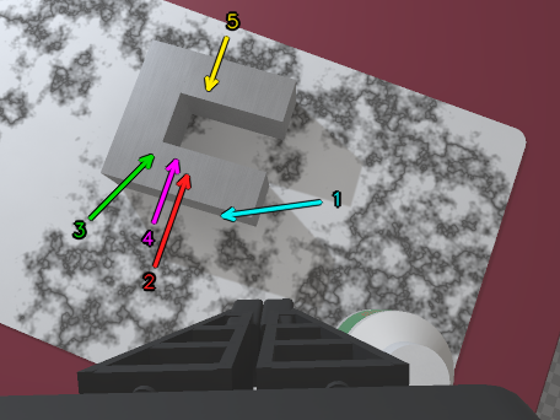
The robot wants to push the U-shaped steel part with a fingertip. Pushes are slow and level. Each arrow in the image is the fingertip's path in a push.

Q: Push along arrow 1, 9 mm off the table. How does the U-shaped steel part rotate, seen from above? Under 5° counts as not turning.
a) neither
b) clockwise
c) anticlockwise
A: b
